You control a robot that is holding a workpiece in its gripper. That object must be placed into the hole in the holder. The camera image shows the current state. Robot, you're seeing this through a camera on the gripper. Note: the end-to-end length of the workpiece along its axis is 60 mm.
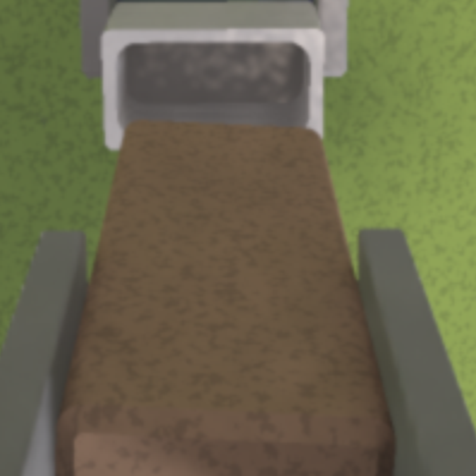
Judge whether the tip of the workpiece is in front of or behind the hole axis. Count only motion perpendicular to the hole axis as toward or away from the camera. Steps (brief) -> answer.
Leading end at (221, 164), hole at (213, 90)
Gap along the axis ≈ 14.9 mm
Pushed straight in, it lands at (222, 121)
Its miss has a component of 31.0 px away from the viewer
Scale that way ≈ 9.05 px/mm
Offset = 31.0 / 9.05 = 3.4 mm
Answer: Behind
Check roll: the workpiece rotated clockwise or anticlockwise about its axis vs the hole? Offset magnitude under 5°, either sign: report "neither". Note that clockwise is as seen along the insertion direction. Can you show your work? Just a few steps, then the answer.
Across its leading end, its midline runs from (135, 160) to (307, 168)
Matched to the hole, that would run from (135, 164) to (307, 163)
So it's rolled about 3° clockwise
Answer: neither
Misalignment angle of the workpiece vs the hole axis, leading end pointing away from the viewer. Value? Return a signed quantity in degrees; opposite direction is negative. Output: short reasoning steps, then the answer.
If it were straight, the workpiece would be seen about 18° from end-on
It's seen about 18° from end-on
Its back end leans 18 - 18 = 0°
Answer: 0
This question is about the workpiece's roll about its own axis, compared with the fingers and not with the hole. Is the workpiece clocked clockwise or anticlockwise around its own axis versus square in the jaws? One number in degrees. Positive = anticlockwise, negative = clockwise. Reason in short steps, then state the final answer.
Across its leading end, its midline runs from (135, 160) to (307, 168)
Square in the fingers, that would run from (135, 164) to (307, 163)
So it's rolled about 3° clockwise
Answer: -3
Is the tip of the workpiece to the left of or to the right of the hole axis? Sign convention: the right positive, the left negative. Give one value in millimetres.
1.1
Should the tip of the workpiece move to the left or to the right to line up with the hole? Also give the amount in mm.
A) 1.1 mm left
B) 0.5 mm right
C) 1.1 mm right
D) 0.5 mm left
A
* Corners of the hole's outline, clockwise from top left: (114, 42), (310, 41), (309, 136), (117, 137)
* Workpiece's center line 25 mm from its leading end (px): (222, 260)
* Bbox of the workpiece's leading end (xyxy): [134, 127, 310, 200]
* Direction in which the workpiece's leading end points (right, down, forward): [0.01, -0.30, 0.95]
